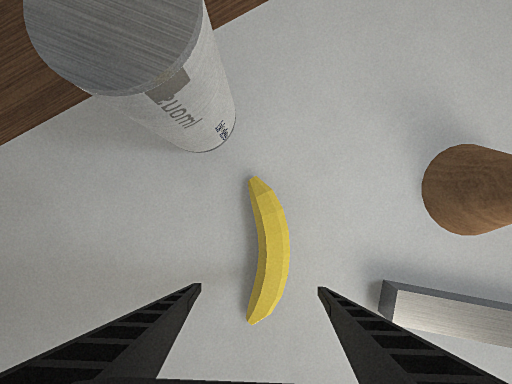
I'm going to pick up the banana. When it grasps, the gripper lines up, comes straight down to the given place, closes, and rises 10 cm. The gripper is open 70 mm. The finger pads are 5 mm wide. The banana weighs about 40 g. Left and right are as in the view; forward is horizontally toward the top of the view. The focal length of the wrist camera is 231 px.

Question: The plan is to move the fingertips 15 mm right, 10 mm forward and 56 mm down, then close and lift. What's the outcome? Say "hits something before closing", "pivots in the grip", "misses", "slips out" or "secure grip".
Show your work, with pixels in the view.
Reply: Open fingertips: (235, 249) and (318, 251)
Their height above the table: 8 mm
Way in: clear.
The fingers overlap it by 14 mm from their tips.
Width at the pads: 26 mm
Once gripped, the pads press on it head-on.
Weight: about 40 g
Center of mass: (268, 251), 5 mm horizontally from the middle of where it's gripped
The pads can hold that.
Answer: secure grip
